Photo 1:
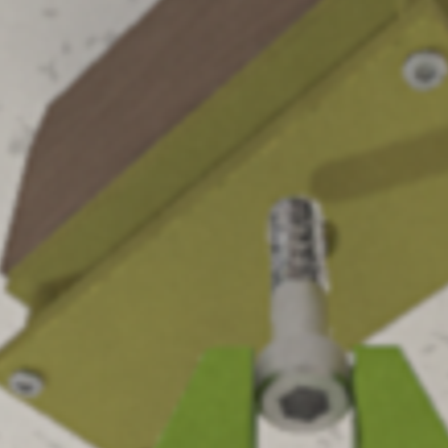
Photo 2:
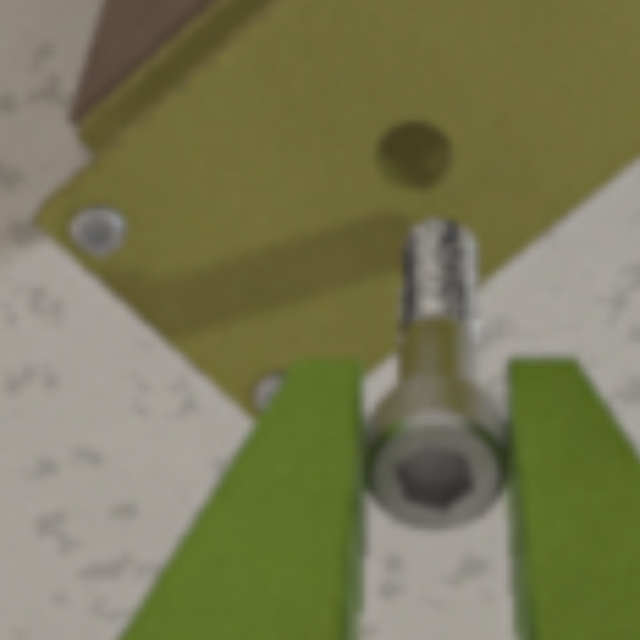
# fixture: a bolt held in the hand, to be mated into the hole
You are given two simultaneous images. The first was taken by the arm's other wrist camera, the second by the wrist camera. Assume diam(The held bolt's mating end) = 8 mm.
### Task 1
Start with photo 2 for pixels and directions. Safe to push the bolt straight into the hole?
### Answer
Not yet. Shift the bolt 2.8 mm left and 8.6 mm closer to the camera. Then push it straight in.
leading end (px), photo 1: (295, 216)
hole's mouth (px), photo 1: (313, 239)
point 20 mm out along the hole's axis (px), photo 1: (316, 324)
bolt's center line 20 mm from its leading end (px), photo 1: (299, 303)
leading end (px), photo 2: (439, 249)
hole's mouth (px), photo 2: (414, 156)
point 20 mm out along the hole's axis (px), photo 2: (412, 243)
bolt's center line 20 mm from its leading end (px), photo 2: (438, 350)
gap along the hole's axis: 5.4 mm
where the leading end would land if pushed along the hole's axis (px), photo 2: (439, 226)
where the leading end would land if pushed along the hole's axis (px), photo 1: (295, 194)
